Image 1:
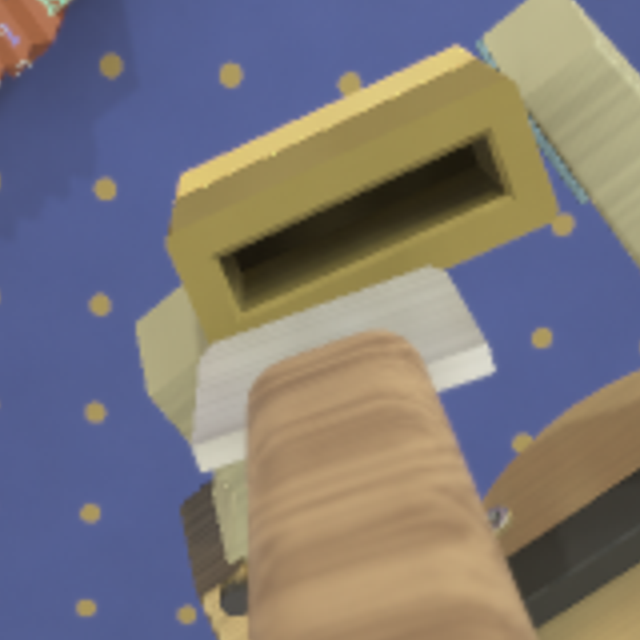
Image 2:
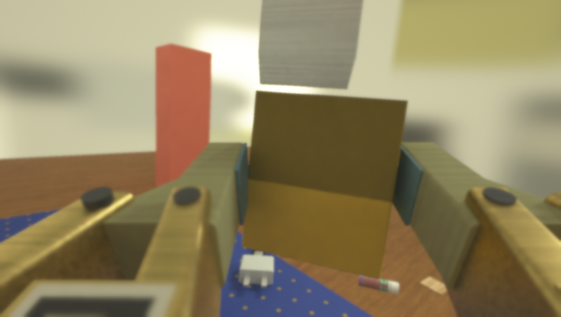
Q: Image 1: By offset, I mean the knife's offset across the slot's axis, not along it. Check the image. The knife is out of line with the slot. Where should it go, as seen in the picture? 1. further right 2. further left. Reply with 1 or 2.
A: 1
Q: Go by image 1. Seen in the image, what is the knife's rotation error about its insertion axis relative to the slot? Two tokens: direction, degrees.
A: clockwise 4
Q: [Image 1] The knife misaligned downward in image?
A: Yes
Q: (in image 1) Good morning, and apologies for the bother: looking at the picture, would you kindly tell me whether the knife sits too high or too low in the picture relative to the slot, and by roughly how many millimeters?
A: Too low, by 8 mm
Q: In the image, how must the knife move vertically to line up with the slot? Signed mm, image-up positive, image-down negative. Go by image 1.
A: +8 mm
